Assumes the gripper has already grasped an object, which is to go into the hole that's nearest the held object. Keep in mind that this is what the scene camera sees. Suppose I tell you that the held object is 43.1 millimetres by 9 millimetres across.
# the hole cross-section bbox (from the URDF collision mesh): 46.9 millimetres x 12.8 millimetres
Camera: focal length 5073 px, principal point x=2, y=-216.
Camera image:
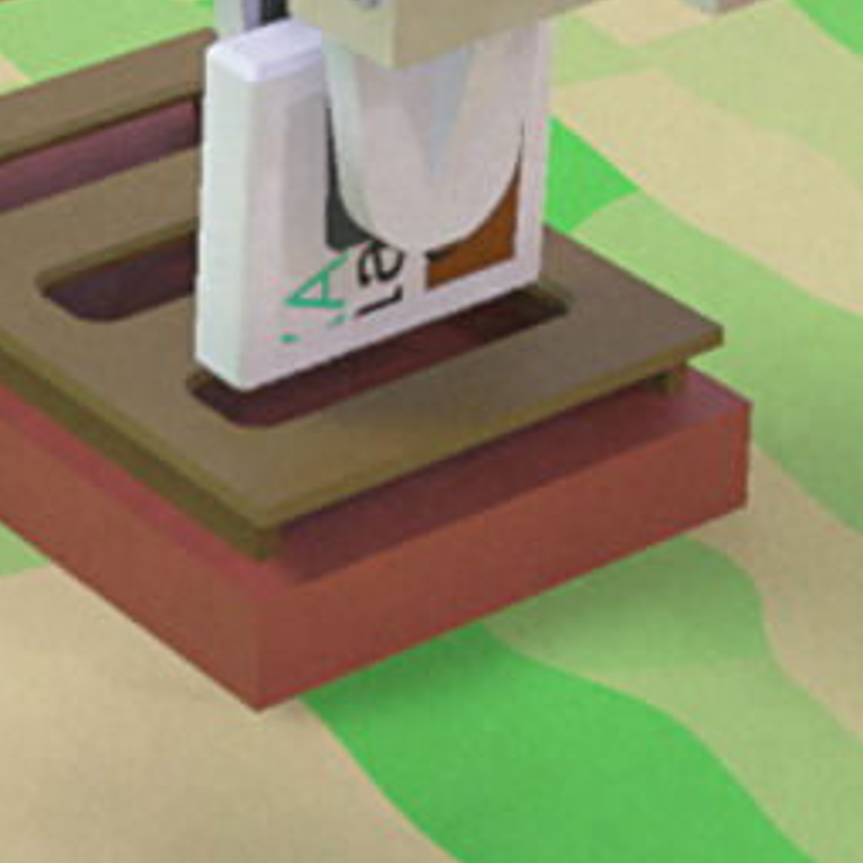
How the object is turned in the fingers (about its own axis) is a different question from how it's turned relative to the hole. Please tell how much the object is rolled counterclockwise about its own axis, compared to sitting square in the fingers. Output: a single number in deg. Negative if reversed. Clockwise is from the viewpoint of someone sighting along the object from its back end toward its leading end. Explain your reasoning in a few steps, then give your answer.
Across its leading end, its midline runs from x=224, y=378 to x=508, y=271
Square in the fingers, that would run from x=224, y=378 to x=508, y=271
So it's rolled about 0°
Answer: 0
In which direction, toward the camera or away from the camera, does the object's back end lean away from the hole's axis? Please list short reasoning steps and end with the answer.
If it were straight, the object would be seen about 61° from end-on
It's seen about 59° from end-on
Its back end leans 61 - 59 = 2° toward the camera, so its leading end points away from the camera
Answer: Toward
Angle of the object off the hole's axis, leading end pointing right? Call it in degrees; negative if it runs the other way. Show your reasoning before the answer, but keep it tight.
Leading end at x=369, y=324
10 mm back along its center line: x=373, y=246
If it were straight, that would be at x=370, y=244
The difference has a component of 2.6 px right
At about 9.08 px/mm, that's 2.6 / 9.08 = 0.3 mm
Its back end leans asin(0.3 / 10) = 2° that way, so its leading end points left
Answer: -2
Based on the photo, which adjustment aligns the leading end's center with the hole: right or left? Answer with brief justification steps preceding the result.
Leading end at x=369, y=324, hole at x=383, y=342
Gap along the axis ≈ 2.5 mm
Pushed straight in, it lands at x=368, y=344
Its miss has a component of 14.8 px left
Scale that way ≈ 8.99 px/mm
Offset = 14.8 / 8.99 = 1.6 mm
Answer: Right
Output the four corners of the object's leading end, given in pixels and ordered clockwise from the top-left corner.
x=206, y=365, x=489, y=259, x=527, y=284, x=242, y=391
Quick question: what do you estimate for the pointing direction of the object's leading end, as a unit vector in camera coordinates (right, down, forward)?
[-0.02, 0.90, 0.43]
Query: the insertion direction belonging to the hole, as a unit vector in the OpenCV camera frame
[0.01, 0.92, 0.40]
